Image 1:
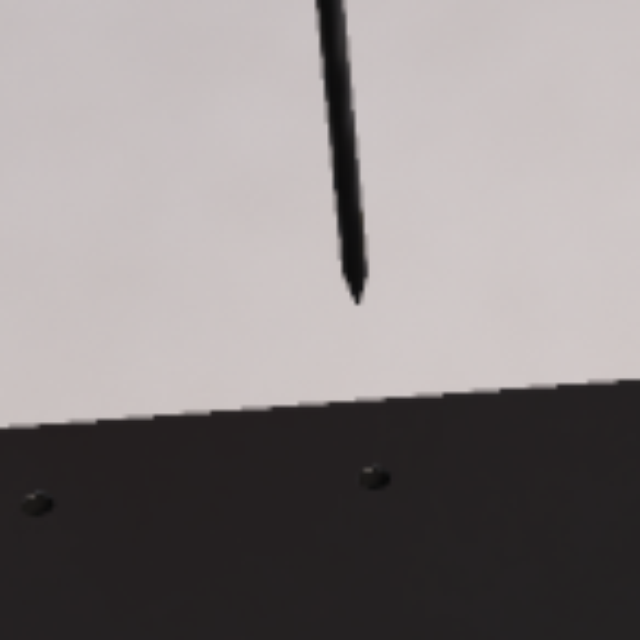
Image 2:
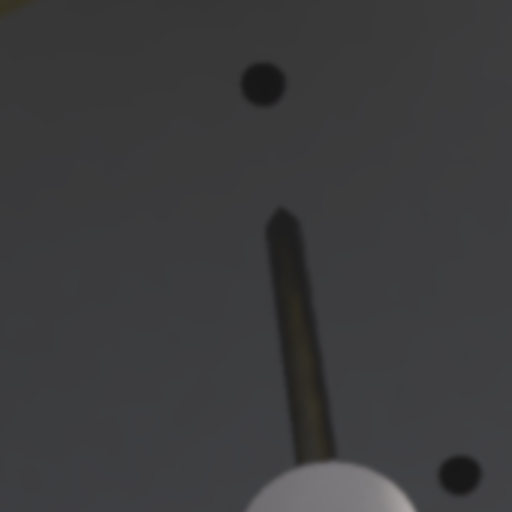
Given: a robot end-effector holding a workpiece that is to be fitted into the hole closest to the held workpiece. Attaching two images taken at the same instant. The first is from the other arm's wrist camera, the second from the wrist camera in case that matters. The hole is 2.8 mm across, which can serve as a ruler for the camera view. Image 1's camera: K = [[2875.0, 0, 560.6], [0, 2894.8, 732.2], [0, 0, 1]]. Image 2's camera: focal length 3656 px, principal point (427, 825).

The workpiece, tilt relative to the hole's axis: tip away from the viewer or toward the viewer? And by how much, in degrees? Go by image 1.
1° away
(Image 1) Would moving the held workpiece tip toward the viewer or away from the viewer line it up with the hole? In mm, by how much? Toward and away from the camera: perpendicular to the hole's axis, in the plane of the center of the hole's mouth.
0.5 mm away
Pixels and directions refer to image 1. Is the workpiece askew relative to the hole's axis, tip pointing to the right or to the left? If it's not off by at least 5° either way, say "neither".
neither
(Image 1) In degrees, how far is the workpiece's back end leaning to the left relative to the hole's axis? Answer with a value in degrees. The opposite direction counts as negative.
1
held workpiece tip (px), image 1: (358, 303)
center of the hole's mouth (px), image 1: (374, 477)
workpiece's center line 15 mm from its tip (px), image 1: (344, 153)
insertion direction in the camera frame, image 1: [0.01, 0.69, 0.72]
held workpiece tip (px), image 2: (280, 208)
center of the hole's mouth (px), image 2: (262, 85)
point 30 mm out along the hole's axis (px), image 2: (290, 269)
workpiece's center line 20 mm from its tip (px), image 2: (302, 357)
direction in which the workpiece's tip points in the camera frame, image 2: [-0.09, -0.53, 0.84]
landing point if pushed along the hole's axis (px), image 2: (263, 93)
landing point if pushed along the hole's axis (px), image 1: (372, 482)
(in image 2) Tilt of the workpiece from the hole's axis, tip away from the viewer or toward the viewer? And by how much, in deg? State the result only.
1° toward
